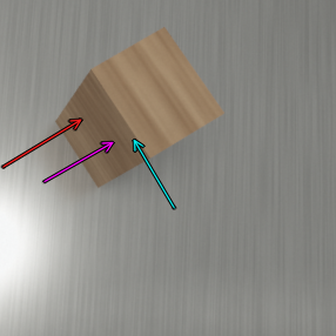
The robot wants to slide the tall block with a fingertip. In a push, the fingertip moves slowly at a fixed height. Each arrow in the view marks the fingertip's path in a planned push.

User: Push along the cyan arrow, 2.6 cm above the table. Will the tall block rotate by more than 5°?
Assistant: No

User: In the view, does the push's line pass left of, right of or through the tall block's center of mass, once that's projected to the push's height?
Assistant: Through it
